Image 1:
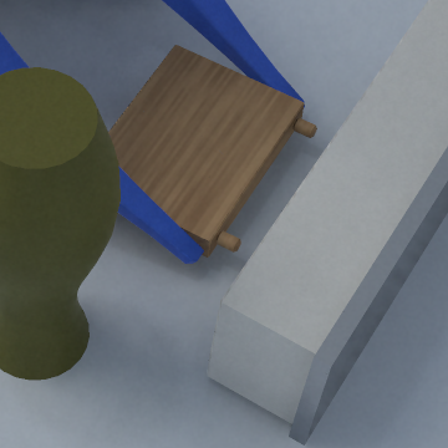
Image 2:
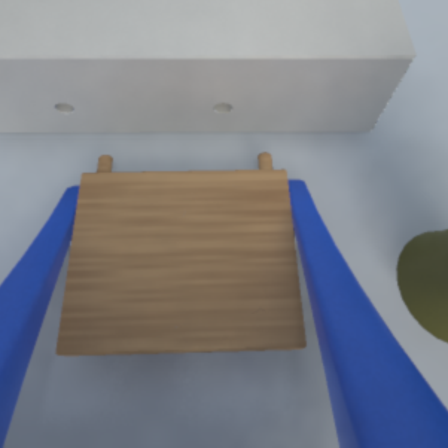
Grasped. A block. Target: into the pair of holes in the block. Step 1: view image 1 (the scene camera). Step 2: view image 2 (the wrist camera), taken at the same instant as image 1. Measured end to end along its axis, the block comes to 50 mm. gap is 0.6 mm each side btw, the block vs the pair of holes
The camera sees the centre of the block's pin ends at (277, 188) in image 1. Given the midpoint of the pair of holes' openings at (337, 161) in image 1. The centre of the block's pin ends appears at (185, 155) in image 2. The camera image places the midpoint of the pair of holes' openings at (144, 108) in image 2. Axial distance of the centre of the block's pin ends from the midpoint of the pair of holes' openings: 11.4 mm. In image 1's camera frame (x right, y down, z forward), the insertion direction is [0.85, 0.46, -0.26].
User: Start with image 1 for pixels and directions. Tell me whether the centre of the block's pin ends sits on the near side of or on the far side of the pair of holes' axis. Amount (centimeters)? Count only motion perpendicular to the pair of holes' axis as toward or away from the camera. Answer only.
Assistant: near side, 0.08 cm
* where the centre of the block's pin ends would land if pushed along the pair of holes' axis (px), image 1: (313, 206)
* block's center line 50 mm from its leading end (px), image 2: (182, 352)
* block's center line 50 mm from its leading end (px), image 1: (126, 116)

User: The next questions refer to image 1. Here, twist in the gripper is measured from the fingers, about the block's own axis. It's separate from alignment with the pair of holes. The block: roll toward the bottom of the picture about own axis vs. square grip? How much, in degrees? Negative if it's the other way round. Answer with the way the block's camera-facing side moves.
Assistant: 2.0
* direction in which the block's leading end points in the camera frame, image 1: [0.86, 0.43, -0.29]
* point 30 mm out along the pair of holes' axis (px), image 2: (134, 207)

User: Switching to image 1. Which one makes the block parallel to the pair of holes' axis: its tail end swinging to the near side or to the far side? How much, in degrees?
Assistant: near side, 1.3°
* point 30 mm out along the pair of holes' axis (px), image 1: (245, 113)

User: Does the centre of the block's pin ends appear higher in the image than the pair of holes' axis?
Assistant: no

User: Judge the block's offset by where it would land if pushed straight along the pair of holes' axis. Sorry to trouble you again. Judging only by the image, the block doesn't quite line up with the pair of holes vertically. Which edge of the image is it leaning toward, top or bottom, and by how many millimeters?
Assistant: Bottom, 14.5 mm

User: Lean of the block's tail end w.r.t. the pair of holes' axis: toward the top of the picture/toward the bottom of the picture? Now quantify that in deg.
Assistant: down, 2.2°
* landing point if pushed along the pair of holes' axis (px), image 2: (186, 121)

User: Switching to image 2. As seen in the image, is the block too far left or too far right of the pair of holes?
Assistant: Too far right

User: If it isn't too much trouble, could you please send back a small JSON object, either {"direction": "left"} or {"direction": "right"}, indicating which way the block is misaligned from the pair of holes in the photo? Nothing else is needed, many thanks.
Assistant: {"direction": "right"}
